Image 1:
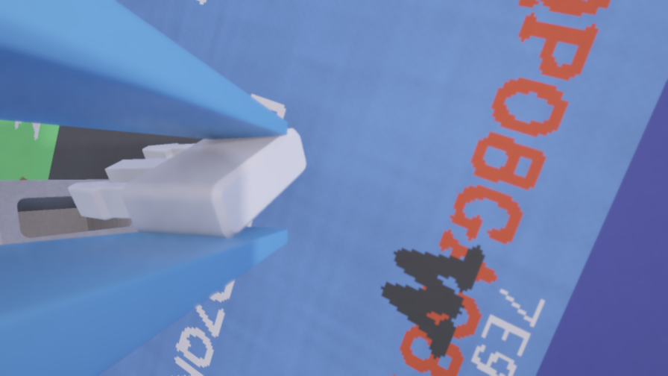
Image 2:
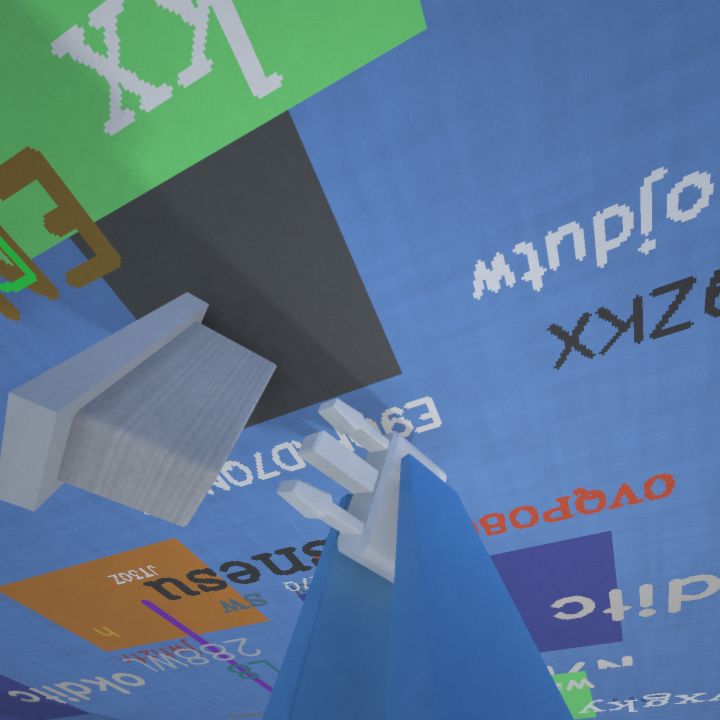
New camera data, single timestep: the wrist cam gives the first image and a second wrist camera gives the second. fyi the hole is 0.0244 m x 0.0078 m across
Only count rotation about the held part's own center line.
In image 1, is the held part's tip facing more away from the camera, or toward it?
Away
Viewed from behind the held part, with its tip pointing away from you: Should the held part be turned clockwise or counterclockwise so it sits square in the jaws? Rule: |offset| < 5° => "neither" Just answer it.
Clockwise
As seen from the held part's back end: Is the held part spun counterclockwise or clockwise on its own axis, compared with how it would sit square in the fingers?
Counterclockwise
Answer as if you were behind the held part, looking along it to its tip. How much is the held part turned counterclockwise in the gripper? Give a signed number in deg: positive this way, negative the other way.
26
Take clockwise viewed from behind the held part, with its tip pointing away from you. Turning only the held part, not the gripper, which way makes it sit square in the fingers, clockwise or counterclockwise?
Clockwise
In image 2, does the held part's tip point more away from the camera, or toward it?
Toward
